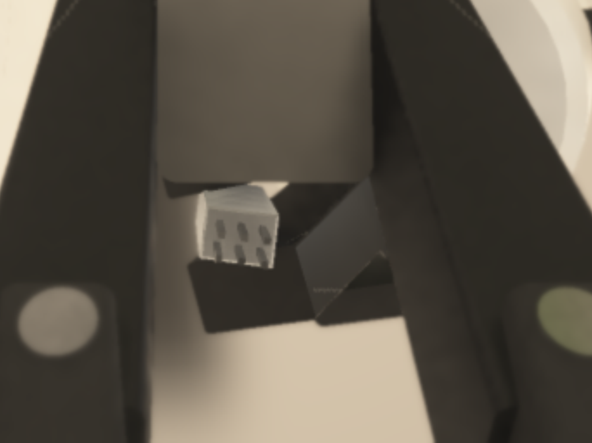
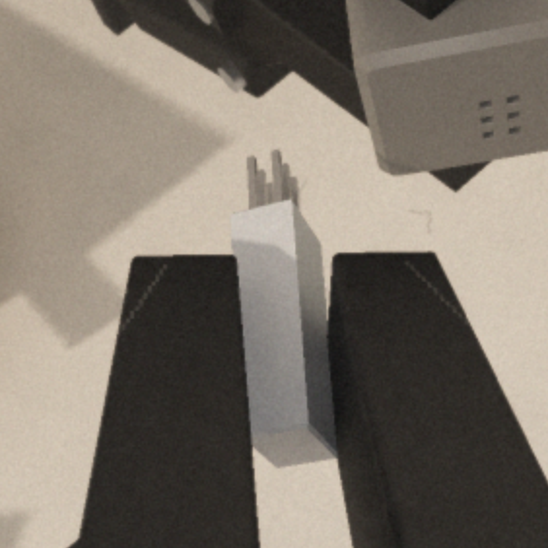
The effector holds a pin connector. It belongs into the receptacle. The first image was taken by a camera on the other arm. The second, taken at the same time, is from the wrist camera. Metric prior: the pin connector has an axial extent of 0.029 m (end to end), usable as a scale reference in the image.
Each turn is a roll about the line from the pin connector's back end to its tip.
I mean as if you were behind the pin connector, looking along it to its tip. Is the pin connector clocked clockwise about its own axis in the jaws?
no
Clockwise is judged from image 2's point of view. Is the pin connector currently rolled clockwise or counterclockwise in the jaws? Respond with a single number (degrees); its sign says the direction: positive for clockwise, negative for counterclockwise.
-23.6
